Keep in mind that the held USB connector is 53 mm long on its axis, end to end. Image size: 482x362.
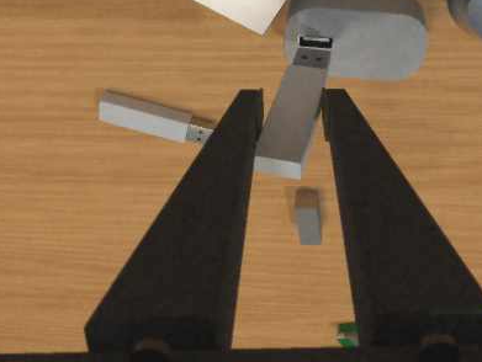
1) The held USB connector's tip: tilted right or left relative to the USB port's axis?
right
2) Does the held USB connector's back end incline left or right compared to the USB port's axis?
left
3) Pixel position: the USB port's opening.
(315, 42)
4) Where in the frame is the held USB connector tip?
(314, 53)
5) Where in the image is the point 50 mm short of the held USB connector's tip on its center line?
(279, 159)
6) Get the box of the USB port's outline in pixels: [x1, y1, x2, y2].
[299, 35, 332, 48]
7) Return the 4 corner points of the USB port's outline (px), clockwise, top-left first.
(299, 35), (332, 38), (331, 48), (299, 46)
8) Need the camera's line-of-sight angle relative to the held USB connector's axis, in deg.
38°
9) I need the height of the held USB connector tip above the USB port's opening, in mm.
7.0 mm
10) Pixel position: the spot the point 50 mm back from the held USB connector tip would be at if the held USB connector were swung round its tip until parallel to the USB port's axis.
(303, 163)
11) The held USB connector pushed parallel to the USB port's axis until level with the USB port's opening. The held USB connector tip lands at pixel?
(315, 42)
